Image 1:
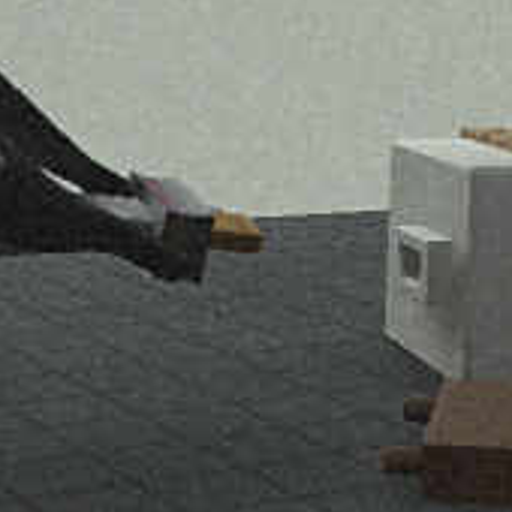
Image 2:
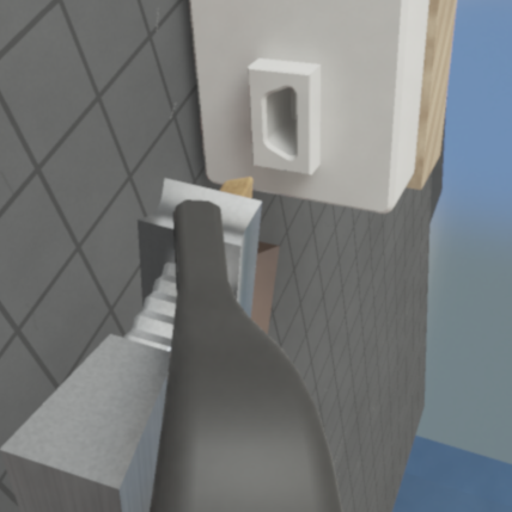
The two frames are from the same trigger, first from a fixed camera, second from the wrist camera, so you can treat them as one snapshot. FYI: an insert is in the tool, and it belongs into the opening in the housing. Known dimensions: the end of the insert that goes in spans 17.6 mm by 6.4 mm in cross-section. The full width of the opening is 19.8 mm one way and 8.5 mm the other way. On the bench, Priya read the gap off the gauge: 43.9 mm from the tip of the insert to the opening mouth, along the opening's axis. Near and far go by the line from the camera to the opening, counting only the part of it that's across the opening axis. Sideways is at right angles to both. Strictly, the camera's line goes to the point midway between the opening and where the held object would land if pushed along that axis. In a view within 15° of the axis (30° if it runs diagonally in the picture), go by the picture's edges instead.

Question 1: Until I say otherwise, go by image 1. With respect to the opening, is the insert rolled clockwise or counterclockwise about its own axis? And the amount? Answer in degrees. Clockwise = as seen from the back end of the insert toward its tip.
9° clockwise

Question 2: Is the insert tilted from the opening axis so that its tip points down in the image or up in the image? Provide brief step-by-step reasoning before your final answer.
Tip at [252, 235]
30 mm back along its center line: [143, 224]
If it were straight, that would be at [138, 237]
The difference has a component of 12.8 px up in the image
At about 3.88 px/mm, that's 12.8 / 3.88 = 3.3 mm
Its back end leans asin(3.3 / 30) = 6° that way, so its tip points down in the image
Answer: Down

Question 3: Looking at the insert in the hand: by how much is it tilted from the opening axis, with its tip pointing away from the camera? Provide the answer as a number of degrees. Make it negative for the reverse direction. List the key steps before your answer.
If it were straight, the insert would be seen about 77° from end-on
It's seen about 69° from end-on
Its back end leans 77 - 69 = 8° towards the camera, so its tip points away from the camera
Answer: 8

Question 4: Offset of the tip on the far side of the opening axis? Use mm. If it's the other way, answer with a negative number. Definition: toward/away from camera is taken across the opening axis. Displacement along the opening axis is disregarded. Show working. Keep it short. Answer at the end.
Image 1: tip at [252, 235], opening at [409, 265]
Image 2: tip at [237, 204], opening at [279, 122]
Let g be the gap along the axis, d the offset away from image 1's camera, and s the offset downward in image 1
s ≈ -8.6 mm
In image 1 it looks 41.4 mm out along the axis: 0.95 g + 0.3 d = 41.4
In image 2 it looks 6.4 mm across the axis (down is positive): -0.79 d - 0.61 s = 6.4
Solving: g = 44.0 mm, d = -1.5 mm
Answer: -1.5
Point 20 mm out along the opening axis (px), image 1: [338, 266]
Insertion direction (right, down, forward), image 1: [0.94, 0.00, 0.33]
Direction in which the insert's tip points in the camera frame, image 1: [0.88, 0.11, 0.46]
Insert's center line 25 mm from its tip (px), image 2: [198, 281]
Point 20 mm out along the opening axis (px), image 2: [248, 153]
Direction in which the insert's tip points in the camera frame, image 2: [0.30, -0.64, 0.70]
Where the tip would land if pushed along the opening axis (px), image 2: [310, 126]
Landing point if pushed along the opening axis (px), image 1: [410, 233]
